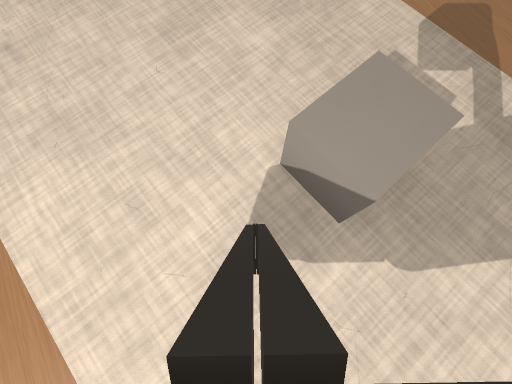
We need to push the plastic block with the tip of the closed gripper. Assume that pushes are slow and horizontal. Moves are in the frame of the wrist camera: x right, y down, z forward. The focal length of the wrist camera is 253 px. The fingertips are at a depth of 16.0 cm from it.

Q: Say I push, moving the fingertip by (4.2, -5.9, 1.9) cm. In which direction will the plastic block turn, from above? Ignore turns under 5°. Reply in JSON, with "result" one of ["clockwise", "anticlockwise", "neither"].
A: {"result": "clockwise"}

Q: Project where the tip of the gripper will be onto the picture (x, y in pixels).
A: (315, 147)

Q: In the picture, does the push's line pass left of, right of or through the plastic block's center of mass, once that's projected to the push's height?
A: Left of it

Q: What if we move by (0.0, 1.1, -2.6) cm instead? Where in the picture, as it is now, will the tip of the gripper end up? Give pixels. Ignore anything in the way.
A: (255, 265)
